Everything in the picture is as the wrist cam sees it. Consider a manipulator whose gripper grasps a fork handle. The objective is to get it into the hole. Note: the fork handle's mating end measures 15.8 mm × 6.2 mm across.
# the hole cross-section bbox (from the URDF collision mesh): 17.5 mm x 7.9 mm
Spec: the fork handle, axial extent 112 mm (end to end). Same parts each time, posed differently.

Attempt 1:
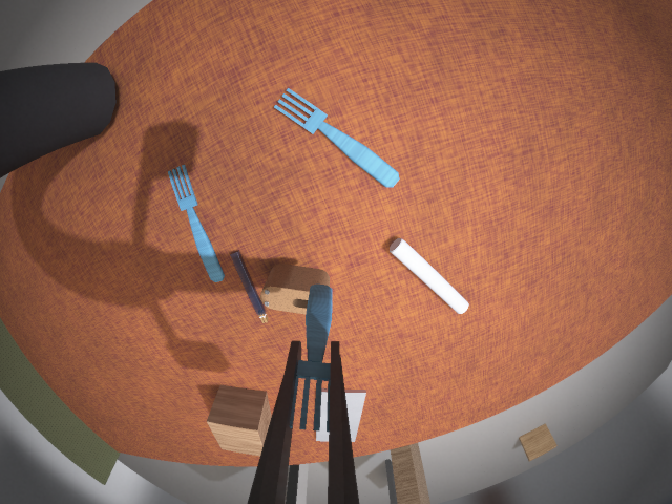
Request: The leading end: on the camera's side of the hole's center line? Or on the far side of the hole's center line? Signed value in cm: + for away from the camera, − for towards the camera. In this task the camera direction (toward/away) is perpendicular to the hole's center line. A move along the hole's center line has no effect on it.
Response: -2.36
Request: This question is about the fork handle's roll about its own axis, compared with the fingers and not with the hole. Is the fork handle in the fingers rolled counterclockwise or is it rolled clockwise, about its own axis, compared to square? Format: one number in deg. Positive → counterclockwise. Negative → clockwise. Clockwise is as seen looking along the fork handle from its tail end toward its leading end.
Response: -8.1
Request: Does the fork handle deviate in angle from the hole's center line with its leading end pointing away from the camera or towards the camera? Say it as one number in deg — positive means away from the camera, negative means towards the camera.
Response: 0.0
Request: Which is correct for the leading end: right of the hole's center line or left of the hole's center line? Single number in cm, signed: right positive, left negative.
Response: 1.14
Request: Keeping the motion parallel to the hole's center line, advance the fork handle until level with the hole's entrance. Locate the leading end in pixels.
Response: (322,280)
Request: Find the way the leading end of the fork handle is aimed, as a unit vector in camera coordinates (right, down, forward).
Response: [0.00, -0.40, 0.92]
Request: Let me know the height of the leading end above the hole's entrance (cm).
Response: 0.96

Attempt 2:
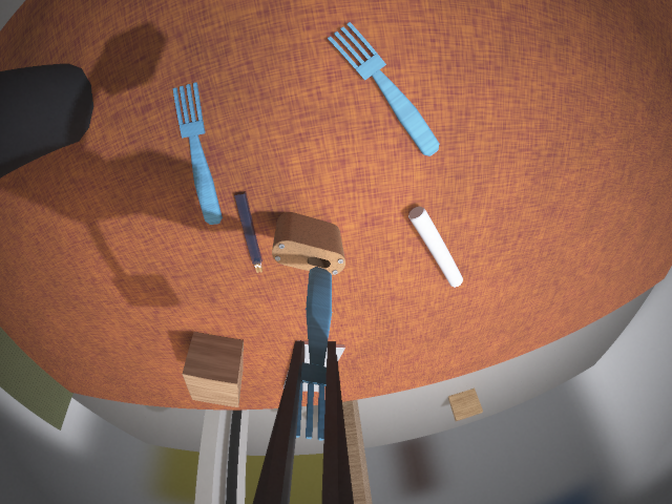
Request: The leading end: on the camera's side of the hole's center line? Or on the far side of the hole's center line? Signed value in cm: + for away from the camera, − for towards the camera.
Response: -0.24
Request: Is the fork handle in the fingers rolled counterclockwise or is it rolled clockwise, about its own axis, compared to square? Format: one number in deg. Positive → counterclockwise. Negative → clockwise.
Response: -21.5
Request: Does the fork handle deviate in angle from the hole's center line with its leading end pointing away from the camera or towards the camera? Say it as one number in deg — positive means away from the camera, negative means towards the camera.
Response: 0.8
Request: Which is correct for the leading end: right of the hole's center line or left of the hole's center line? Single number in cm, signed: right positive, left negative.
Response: 0.09
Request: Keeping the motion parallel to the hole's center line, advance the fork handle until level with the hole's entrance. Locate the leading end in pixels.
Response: (320,259)
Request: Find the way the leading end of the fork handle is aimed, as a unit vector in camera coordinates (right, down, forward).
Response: [-0.01, -0.59, 0.81]
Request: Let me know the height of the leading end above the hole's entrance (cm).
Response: 1.11

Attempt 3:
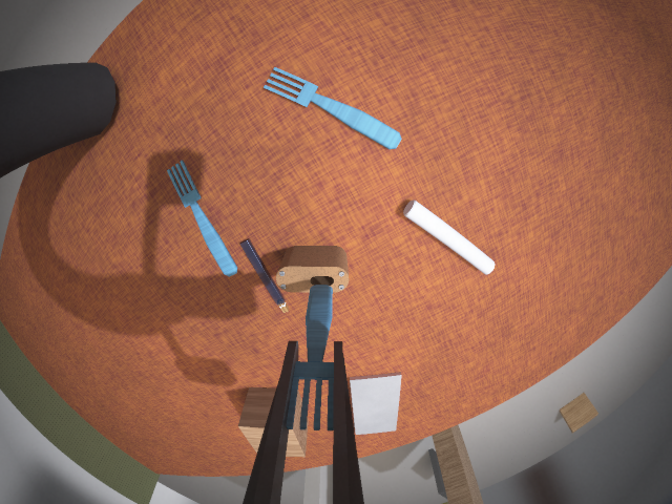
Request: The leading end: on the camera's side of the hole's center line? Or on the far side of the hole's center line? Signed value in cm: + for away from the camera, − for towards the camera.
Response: 0.00
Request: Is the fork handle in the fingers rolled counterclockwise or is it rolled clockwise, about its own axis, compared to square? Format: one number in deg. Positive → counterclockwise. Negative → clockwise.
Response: 0.0
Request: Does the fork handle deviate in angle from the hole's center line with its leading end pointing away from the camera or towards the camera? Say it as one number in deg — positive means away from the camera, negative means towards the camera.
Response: 0.0
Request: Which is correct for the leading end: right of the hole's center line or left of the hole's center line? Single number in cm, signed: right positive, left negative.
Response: 0.00
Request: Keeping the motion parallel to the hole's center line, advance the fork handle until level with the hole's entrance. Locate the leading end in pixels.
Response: (322,281)
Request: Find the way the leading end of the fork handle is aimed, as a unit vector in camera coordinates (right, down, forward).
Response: [0.00, -0.40, 0.92]
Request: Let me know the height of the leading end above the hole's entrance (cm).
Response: 0.82

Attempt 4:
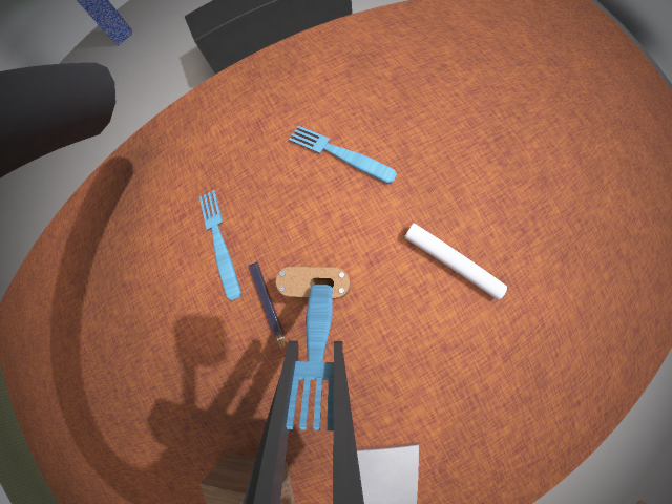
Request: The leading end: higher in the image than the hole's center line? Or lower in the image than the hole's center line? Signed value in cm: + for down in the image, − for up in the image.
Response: 0.23
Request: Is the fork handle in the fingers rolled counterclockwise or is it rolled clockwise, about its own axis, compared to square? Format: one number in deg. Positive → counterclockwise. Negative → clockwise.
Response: 0.0
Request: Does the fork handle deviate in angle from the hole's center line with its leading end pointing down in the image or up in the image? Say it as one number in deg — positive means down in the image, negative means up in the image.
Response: -32.7
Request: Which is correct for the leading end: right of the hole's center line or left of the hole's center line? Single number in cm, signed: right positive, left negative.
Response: 0.00
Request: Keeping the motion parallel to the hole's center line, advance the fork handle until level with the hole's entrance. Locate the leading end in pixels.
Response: (321,286)
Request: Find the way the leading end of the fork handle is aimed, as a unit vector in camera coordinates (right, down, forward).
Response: [0.00, -0.40, 0.92]
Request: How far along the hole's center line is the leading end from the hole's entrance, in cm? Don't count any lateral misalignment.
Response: Can't tell exactly when looking along the axis: roughly 0.00 to 1.10 cm. A side view would settle it.
